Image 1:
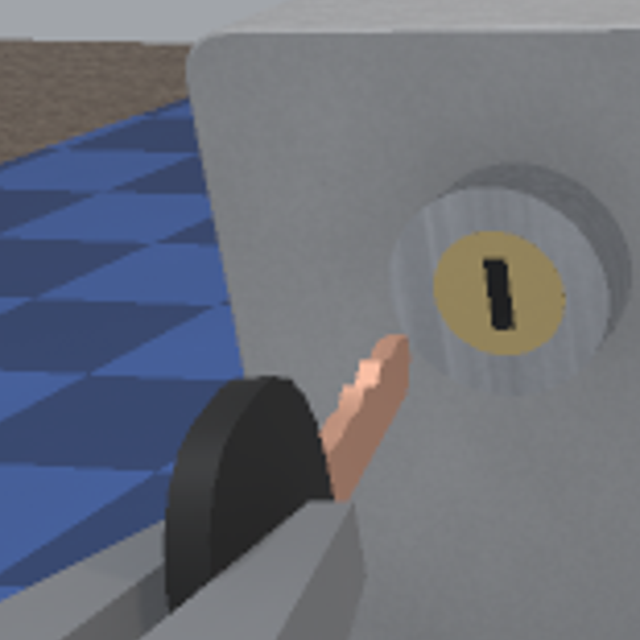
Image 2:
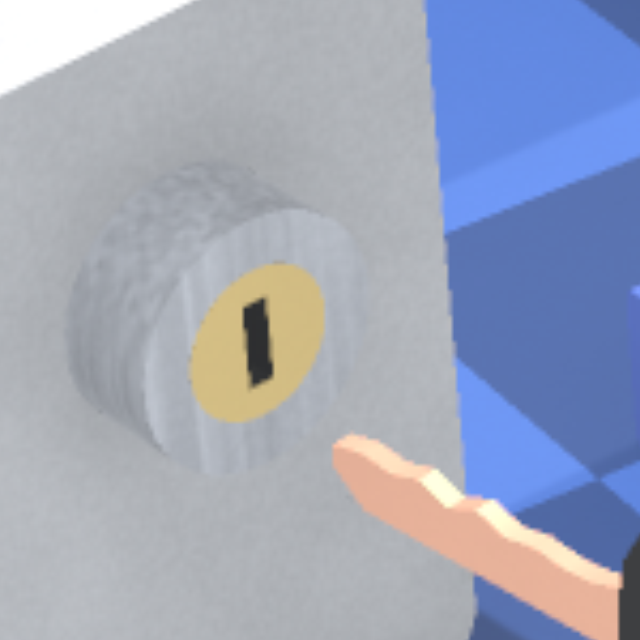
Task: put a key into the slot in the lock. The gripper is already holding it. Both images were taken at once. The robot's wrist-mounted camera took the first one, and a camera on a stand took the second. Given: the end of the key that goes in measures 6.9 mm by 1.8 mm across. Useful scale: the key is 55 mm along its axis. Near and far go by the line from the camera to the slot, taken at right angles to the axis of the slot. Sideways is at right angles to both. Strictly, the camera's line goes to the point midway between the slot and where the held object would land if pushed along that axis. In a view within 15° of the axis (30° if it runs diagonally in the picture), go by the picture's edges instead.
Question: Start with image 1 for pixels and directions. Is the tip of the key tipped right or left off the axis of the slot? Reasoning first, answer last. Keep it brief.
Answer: Tip at (398, 345)
20 mm back along its center line: (342, 440)
If it were straight, that would be at (312, 427)
The difference has a component of 26.6 px right
At about 12.31 px/mm, that's 26.6 / 12.31 = 2.2 mm
Its back end leans asin(2.2 / 20) = 6° that way, so its tip points left
Answer: left

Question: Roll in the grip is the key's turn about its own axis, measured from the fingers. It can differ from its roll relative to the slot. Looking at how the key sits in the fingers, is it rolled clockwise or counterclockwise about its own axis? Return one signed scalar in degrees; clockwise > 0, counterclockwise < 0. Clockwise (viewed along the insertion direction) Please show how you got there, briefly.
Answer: Across its tip, its midline runs from (388, 346) to (408, 345)
Square in the fingers, that would run from (388, 346) to (408, 345)
So it's rolled about 0°
Answer: 0

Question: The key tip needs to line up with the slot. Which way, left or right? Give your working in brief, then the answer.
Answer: Tip at (398, 345), slot at (499, 293)
Gap along the axis ≈ 15.5 mm
Pushed straight in, it lands at (453, 293)
Its miss has a component of 46.2 px left
Scale that way ≈ 10.15 px/mm
Offset = 46.2 / 10.15 = 4.6 mm
Answer: right

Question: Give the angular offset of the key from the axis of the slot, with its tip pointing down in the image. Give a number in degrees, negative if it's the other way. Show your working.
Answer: Tip at (398, 345)
20 mm back along its center line: (342, 440)
If it were straight, that would be at (312, 427)
The difference has a component of 13.9 px down in the image
At about 11.57 px/mm, that's 13.9 / 11.57 = 1.2 mm
Its back end leans asin(1.2 / 20) = 3° that way, so its tip points up in the image
Answer: -3
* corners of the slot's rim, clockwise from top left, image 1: (482, 258), (506, 257), (515, 329), (492, 329)
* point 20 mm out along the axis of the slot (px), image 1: (431, 363)
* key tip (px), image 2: (342, 450)
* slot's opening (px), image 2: (257, 342)
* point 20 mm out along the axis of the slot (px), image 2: (430, 450)
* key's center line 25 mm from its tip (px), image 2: (595, 593)
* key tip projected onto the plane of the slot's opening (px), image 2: (209, 366)
